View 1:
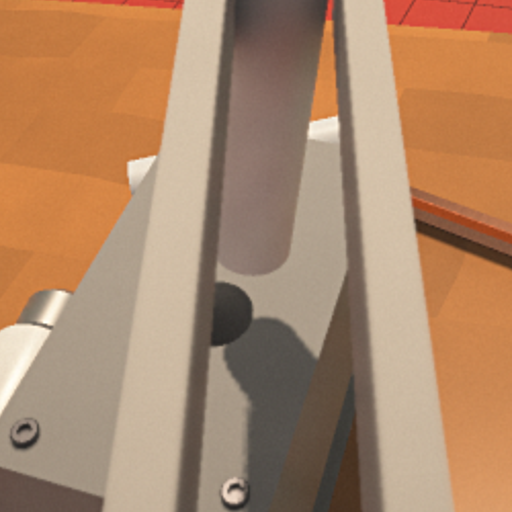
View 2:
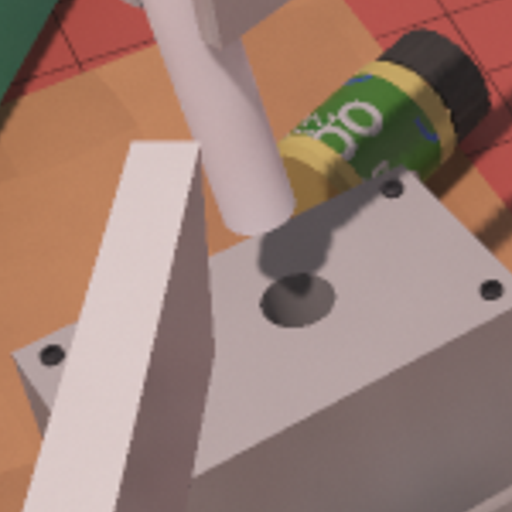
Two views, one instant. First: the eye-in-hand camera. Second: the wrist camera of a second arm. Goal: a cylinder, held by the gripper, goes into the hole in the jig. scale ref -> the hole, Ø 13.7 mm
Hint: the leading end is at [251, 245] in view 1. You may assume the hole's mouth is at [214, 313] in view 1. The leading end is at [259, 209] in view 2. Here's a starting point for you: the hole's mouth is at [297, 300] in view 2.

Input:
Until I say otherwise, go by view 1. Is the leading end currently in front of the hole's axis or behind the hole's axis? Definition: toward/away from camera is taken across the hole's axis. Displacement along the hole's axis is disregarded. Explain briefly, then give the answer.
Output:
View 1: leading end at [251, 245], hole at [214, 313]
View 2: leading end at [259, 209], hole at [297, 300]
Let g be the gap along the axis, d the offset away from view 1's camera, and s the offset to the right in view 1
s ≈ 6.6 mm
In view 1 it looks 9.9 mm out along the axis: 0.61 g + 0.79 d - 0.02 s = 9.9
In view 2 it looks 17.0 mm out along the axis: 0.71 g - 0.48 d + 0.52 s = 17.0
Solving: g = 18.2 mm, d = -1.4 mm
Answer: in front
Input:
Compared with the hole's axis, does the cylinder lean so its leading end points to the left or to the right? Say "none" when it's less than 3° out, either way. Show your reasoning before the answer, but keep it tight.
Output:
Leading end at [251, 245]
30 mm back along its center line: [269, 100]
If it were straight, that would be at [248, 106]
The difference has a component of 20.9 px to the right
At about 6.74 px/mm, that's 20.9 / 6.74 = 3.1 mm
Its tail end leans asin(3.1 / 30) = 6° that way, so its leading end points to the left
Answer: left
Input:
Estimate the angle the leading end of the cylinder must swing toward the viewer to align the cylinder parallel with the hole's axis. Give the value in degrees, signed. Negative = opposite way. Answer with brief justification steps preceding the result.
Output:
If it were straight, the cylinder would be seen about 41° from end-on
It's seen about 44° from end-on
Its tail end leans 44 - 41 = 3° away from the viewer, so its leading end points toward the viewer
Answer: -3
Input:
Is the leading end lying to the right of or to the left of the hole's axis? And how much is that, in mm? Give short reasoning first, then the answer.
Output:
Leading end at [251, 245], hole at [214, 313]
Gap along the axis ≈ 18.2 mm
Pushed straight in, it lands at [252, 317]
Its miss has a component of 38.0 px to the right
Scale that way ≈ 5.78 px/mm
Offset = 38.0 / 5.78 = 6.6 mm
Answer: right, 6.6 mm
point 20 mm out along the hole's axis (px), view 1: [210, 233]
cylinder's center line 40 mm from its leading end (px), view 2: [195, 28]
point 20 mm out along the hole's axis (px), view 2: [281, 220]
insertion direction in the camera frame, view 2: [0.04, 0.72, 0.70]
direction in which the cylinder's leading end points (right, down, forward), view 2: [0.15, 0.72, 0.67]
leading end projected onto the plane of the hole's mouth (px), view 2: [274, 282]
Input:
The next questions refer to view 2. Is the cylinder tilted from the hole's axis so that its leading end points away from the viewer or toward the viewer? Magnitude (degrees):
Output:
toward, 3°
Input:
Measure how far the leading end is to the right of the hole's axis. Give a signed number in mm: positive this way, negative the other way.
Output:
-3.4
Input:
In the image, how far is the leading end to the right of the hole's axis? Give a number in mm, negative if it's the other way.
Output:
-3.4
